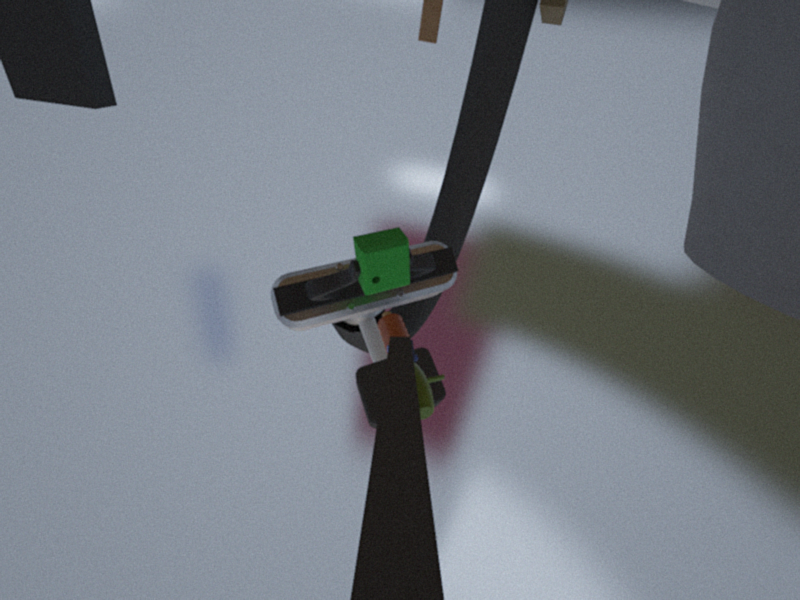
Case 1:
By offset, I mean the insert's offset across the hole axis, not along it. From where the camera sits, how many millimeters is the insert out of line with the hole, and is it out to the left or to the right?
3.3 mm, to the left

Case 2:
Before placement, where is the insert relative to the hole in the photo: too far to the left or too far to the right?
It's too far to the left.

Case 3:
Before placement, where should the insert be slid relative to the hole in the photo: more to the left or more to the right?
It should be slid more to the right.

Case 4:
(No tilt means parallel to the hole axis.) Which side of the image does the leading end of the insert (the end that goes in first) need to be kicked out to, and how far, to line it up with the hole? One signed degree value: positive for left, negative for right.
5°

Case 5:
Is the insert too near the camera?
No
